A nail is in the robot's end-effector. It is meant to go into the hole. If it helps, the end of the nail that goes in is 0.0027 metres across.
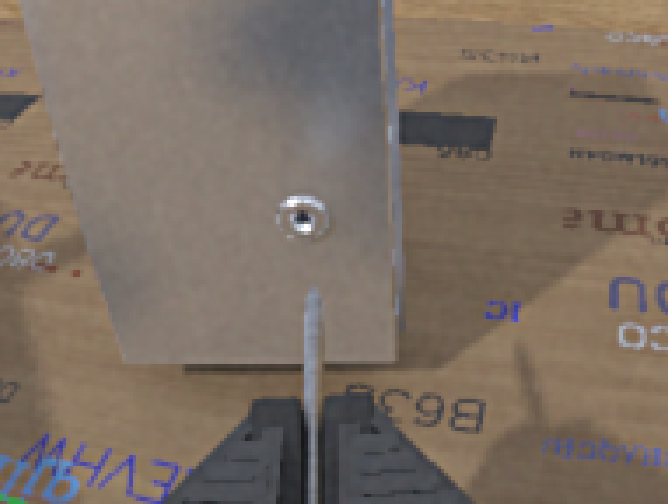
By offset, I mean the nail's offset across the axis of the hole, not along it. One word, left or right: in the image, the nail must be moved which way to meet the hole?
left
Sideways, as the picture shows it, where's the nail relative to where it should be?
Too far right
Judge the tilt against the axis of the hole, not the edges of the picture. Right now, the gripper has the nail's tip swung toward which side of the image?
Left
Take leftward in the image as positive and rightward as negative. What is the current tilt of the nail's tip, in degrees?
3.4°
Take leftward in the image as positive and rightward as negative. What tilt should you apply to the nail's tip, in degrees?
-3.4°
